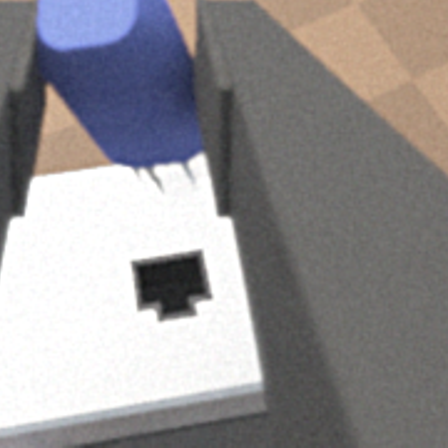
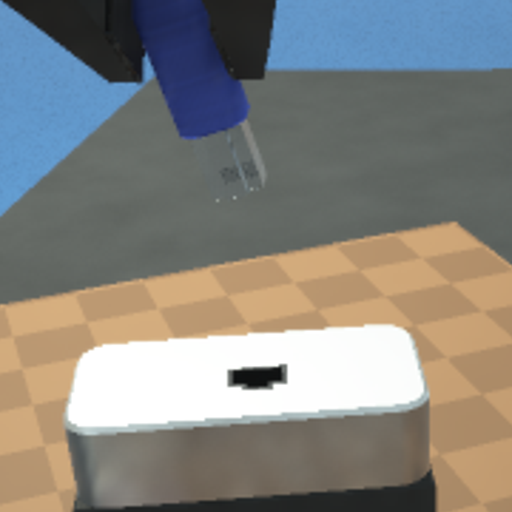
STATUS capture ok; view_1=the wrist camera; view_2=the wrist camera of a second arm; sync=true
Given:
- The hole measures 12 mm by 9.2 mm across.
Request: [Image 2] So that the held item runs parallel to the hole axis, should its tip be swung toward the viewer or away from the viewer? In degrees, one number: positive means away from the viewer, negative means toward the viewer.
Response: -0.8
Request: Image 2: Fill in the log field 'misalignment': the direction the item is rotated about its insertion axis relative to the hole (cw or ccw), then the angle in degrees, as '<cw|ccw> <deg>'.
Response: cw 8.1
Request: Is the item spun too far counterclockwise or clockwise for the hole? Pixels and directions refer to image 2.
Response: Clockwise
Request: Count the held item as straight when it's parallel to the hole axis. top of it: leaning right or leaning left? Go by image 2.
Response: left
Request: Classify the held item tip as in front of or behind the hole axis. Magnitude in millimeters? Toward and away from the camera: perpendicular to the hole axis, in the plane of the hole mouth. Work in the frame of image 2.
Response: Behind, 3.3 mm
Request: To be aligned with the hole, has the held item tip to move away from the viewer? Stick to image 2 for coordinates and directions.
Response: No
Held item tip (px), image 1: (179, 158)
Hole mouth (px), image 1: (170, 279)
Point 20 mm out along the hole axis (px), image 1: (175, 241)
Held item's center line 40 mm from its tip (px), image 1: (104, 34)
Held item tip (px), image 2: (240, 188)
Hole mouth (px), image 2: (256, 376)
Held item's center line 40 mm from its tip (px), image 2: (170, 6)
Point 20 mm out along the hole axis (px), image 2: (249, 298)
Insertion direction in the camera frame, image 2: [0.05, 0.85, 0.52]
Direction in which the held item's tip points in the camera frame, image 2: [0.31, 0.79, 0.53]
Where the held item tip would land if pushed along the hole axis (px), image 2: (256, 369)
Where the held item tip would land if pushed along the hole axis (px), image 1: (167, 260)
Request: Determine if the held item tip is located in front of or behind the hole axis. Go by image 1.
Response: Behind
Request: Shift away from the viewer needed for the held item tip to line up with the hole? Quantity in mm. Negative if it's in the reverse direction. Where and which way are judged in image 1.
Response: -3.2
